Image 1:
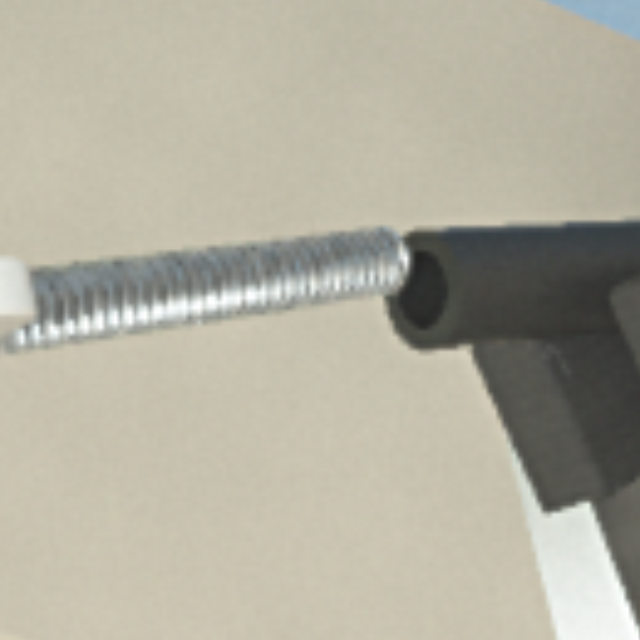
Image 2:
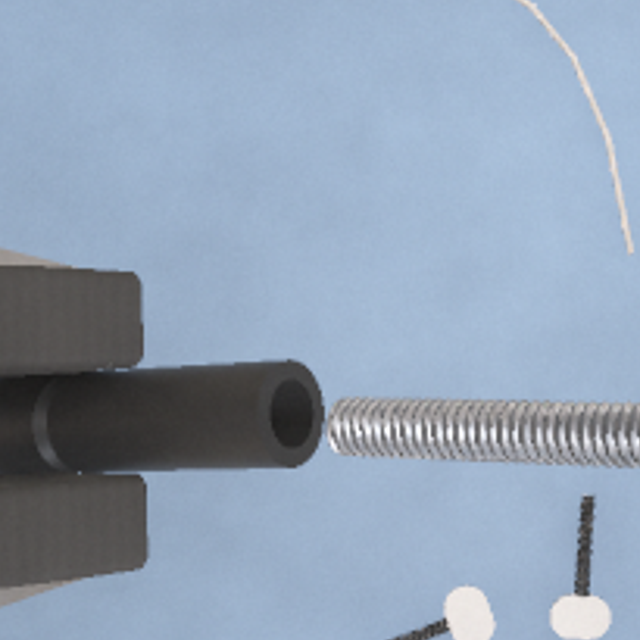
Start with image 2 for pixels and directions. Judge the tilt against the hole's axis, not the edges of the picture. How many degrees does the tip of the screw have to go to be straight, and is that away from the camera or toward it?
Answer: 4°, toward the camera
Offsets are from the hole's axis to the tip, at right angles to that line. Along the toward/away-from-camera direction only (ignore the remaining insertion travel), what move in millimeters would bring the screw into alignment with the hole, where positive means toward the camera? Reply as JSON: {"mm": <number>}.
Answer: {"mm": 2.1}
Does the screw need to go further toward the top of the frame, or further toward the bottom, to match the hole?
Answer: Further toward the top
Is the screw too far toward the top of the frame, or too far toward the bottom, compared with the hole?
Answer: Too far toward the bottom
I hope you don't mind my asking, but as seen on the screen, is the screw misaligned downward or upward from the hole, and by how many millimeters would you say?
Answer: Downward, 1.2 mm
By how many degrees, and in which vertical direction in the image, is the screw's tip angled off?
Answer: 3° up
